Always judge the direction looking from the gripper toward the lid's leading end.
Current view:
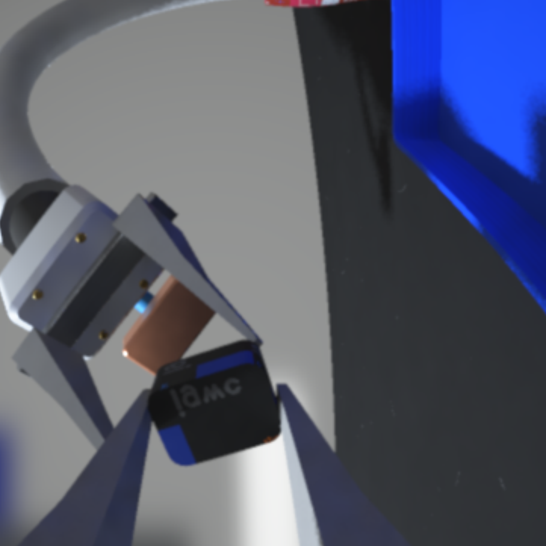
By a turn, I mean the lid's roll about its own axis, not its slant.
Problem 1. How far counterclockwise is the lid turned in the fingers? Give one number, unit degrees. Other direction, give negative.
16
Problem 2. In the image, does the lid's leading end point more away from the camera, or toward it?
away
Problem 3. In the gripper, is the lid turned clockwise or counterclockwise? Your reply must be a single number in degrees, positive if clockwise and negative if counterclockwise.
-16
